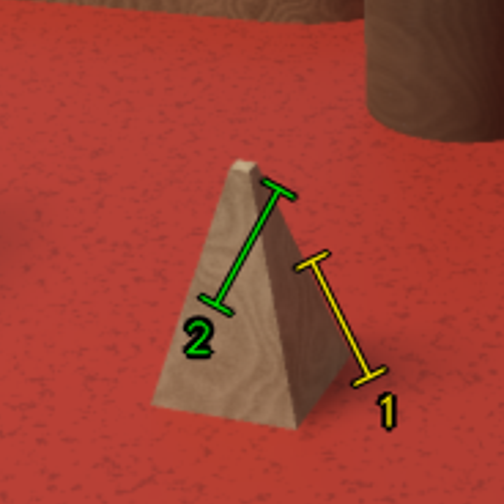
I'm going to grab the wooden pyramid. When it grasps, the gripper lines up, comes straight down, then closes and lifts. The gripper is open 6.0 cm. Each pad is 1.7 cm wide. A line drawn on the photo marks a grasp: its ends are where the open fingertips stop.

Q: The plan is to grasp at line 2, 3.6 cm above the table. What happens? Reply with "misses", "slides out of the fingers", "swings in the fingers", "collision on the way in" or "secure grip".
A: secure grip
